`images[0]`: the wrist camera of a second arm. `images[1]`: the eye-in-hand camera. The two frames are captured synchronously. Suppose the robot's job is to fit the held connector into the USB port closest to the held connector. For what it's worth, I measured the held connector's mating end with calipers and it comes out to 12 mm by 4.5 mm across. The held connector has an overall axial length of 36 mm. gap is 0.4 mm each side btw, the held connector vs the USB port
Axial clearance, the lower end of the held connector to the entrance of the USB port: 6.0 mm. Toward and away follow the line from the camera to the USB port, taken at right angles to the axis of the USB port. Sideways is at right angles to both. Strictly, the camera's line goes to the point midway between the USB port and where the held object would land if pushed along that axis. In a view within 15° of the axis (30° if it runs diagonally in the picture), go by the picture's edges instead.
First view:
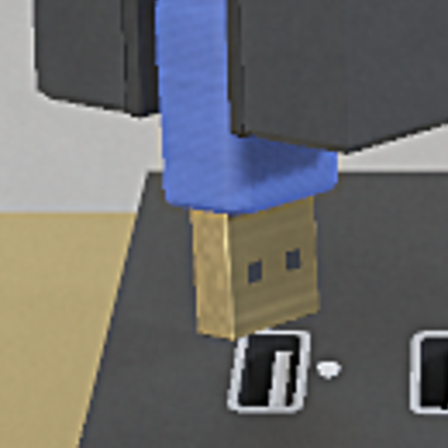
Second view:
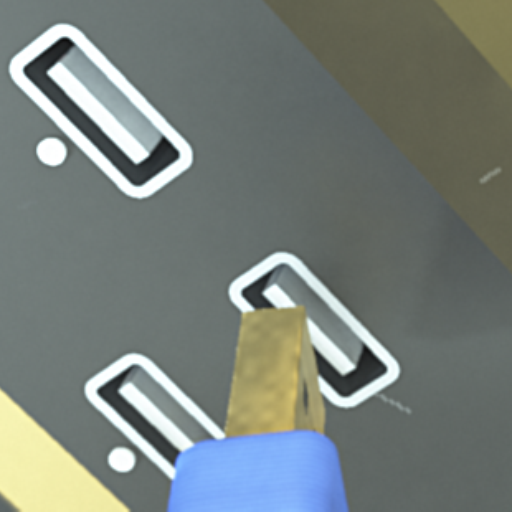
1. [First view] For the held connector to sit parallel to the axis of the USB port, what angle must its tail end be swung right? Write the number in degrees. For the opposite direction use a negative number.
0
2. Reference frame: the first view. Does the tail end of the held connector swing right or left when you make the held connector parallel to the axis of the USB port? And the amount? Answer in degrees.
0 degrees
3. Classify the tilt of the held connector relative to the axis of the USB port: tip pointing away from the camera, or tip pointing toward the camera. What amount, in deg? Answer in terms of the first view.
15 degrees toward
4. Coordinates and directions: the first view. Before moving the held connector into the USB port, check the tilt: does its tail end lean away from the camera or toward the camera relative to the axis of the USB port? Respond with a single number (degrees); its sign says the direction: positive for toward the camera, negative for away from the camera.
-15
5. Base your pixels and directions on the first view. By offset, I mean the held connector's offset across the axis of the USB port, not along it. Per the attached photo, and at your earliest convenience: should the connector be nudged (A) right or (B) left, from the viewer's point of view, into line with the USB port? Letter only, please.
A
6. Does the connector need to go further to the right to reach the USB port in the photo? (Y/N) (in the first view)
Y
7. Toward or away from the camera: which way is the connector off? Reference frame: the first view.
Toward the camera
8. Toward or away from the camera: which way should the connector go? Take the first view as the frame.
Away from the camera
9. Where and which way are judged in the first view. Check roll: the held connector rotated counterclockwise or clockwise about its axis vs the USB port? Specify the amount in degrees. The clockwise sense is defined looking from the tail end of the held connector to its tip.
37 degrees clockwise
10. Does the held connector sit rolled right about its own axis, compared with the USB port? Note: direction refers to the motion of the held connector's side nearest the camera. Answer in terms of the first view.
No
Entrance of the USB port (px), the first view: (270, 370)
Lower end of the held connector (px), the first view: (259, 323)
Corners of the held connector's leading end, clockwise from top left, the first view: (196, 334), (284, 305), (320, 312), (233, 342)
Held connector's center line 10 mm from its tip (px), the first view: (253, 216)
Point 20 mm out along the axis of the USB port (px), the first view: (260, 179)
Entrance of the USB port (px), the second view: (315, 331)
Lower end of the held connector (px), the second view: (285, 362)
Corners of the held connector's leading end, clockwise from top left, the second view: (242, 308), (305, 302), (325, 412), (266, 418)
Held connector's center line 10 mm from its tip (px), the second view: (272, 477)
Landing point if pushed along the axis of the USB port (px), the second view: (307, 313)
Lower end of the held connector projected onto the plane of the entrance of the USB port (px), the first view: (262, 379)
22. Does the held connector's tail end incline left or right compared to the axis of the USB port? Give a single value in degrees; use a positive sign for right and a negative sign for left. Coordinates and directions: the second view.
14
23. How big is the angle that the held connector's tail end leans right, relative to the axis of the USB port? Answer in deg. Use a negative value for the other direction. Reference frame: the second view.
14
